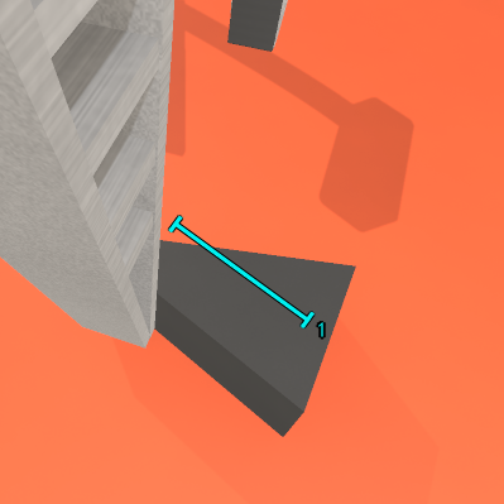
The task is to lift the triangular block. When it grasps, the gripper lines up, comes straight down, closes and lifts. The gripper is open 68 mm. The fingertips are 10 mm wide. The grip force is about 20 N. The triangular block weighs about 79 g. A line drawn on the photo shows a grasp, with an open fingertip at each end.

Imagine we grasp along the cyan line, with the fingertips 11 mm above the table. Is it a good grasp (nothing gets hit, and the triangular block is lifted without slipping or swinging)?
No.
